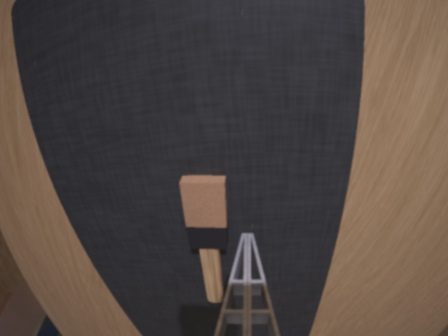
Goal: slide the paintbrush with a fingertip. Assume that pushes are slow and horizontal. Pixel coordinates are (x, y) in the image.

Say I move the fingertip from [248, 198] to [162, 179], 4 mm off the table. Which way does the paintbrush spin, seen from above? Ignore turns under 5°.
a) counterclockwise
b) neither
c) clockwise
a
